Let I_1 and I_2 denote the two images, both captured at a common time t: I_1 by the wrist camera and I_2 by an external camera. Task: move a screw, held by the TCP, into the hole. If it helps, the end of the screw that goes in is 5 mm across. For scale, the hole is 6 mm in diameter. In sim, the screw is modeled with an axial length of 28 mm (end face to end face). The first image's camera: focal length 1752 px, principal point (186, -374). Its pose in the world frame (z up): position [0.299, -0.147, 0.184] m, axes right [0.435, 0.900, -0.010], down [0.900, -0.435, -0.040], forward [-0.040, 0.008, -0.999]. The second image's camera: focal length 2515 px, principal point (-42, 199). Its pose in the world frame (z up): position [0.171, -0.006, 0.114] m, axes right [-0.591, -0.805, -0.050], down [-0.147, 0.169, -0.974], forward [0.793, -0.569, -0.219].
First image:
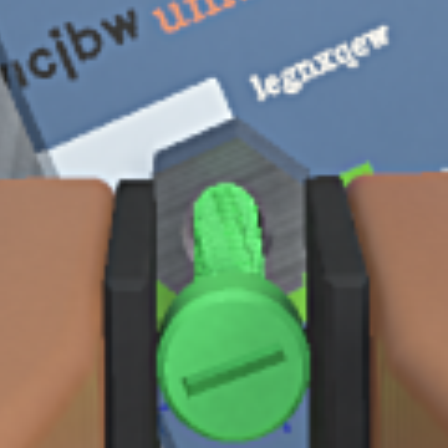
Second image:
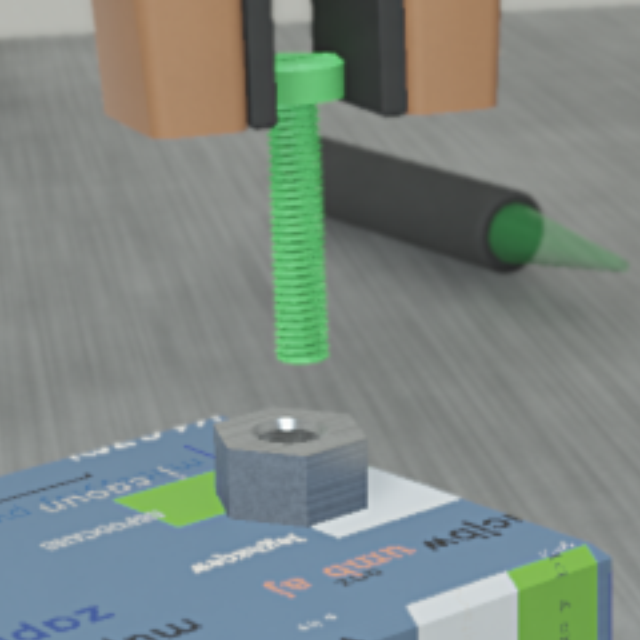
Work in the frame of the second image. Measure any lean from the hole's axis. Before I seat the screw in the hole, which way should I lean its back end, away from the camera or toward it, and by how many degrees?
Toward the camera, by 2.3 degrees.

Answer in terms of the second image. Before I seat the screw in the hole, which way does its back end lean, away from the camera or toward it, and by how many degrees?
Away from the camera, by 2.3 degrees.

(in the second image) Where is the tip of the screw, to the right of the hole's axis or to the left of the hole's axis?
Right

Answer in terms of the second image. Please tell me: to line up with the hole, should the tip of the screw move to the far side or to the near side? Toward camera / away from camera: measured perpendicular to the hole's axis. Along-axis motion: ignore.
Far side

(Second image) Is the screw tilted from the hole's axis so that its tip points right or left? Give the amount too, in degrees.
1.1 degrees right
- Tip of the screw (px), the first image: (225, 214)
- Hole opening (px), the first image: (227, 230)
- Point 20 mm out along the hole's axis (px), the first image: (231, 317)
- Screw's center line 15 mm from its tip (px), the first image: (229, 288)
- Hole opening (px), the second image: (289, 430)
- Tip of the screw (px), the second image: (302, 357)
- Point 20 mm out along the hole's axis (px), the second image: (284, 227)
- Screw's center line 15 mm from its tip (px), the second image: (296, 199)
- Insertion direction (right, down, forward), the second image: [0.05, 0.97, 0.22]
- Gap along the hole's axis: 8.3 mm
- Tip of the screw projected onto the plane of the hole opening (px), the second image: (304, 442)
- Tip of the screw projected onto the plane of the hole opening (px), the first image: (224, 184)
